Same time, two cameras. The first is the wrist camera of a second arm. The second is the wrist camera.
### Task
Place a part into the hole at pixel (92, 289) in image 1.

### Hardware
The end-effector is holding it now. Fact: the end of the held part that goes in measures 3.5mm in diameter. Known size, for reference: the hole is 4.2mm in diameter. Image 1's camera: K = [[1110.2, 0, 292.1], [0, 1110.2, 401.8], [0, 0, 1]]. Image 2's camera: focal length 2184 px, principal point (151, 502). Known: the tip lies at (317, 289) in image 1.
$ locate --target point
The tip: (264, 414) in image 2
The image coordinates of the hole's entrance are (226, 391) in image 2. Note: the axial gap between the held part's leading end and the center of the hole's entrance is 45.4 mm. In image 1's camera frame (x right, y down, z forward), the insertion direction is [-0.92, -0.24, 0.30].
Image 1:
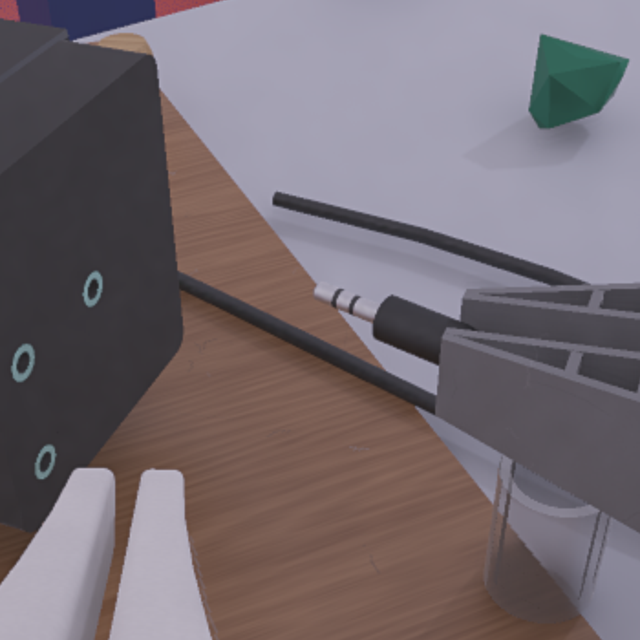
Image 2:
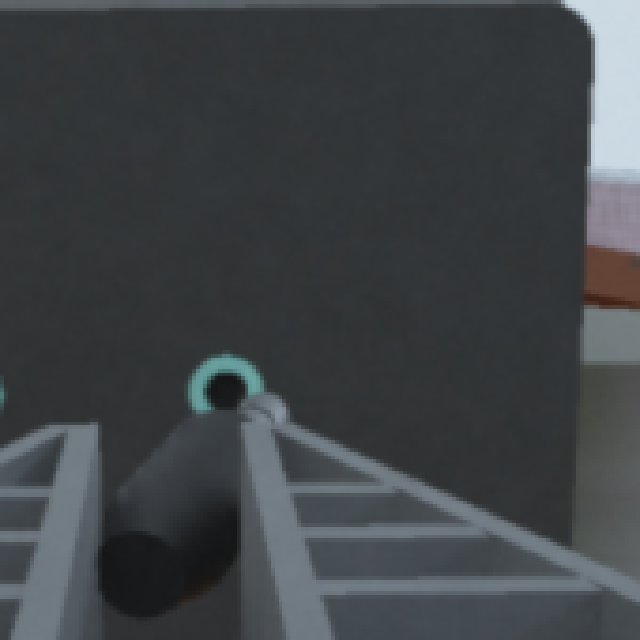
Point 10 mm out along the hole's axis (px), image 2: (229, 420)

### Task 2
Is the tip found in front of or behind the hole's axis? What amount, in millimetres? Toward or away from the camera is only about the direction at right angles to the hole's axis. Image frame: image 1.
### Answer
In front, 5.2 mm

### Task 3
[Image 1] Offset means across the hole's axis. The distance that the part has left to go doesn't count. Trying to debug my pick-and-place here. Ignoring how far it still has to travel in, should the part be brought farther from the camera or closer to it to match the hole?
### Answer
Farther
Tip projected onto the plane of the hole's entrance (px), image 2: (242, 281)
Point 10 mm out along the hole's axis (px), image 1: (139, 300)
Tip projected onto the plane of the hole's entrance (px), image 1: (89, 238)
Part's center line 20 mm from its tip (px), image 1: (415, 330)

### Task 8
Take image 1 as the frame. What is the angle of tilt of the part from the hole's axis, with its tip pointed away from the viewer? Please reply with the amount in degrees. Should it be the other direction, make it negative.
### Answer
11
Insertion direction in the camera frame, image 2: [0.00, -0.30, 0.95]

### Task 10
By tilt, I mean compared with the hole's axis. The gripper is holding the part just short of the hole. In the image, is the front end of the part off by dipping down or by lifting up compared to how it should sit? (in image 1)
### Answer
up

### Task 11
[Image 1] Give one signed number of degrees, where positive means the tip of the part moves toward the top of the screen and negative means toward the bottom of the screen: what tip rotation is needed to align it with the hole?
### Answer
-9
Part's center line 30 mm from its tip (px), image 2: (161, 546)

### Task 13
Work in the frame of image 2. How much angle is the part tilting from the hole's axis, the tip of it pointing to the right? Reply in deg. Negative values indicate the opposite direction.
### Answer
14

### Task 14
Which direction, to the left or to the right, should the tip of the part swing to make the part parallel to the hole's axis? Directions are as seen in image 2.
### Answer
Left
